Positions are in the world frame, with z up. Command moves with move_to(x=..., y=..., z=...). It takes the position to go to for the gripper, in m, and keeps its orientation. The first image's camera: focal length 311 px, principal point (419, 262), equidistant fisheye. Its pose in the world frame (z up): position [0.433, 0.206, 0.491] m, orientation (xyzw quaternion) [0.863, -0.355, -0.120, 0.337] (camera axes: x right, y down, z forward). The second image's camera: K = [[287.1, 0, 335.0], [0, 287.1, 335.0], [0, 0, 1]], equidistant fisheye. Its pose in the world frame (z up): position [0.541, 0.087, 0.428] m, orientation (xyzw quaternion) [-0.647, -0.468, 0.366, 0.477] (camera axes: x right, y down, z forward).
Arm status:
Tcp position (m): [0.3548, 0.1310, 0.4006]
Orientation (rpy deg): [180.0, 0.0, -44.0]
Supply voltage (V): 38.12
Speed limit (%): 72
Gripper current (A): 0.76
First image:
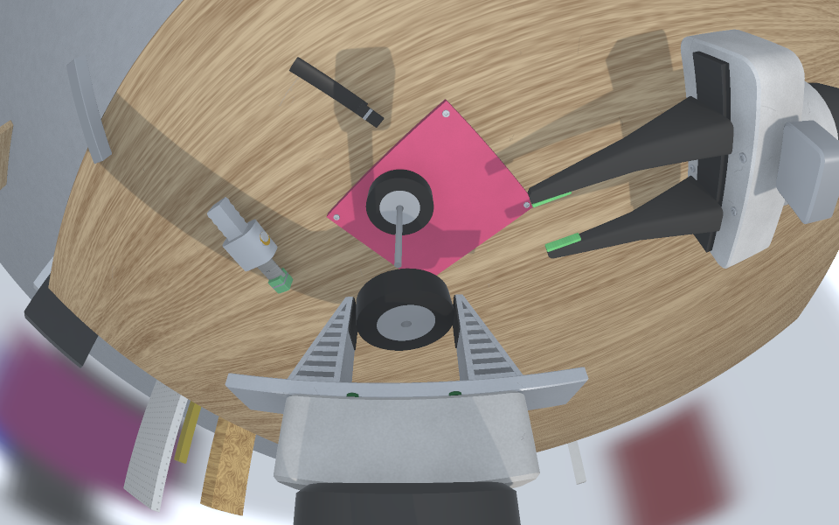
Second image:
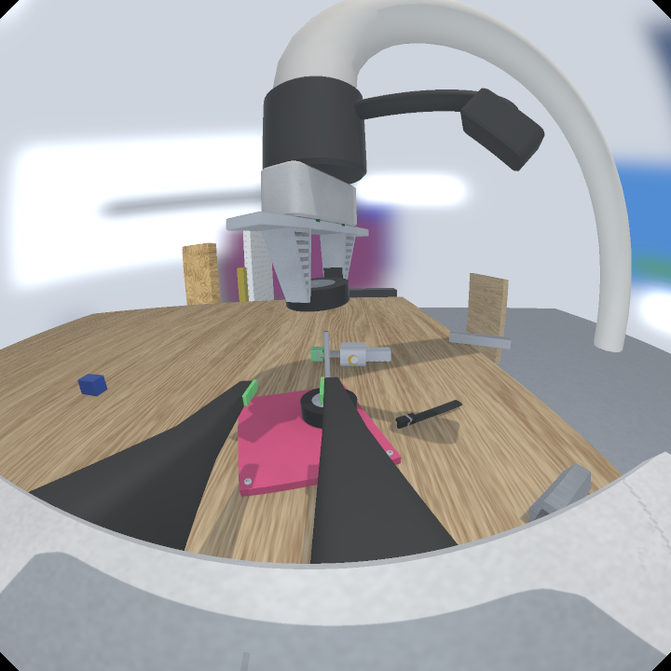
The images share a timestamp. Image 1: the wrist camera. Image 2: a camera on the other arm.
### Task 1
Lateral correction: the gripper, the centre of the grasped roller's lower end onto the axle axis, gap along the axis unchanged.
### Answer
move_to(x=0.3558, y=0.1356, z=0.4006)

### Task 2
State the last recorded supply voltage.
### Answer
38.12 V

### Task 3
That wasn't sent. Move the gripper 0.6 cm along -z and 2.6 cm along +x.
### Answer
move_to(x=0.3808, y=0.1310, z=0.3946)
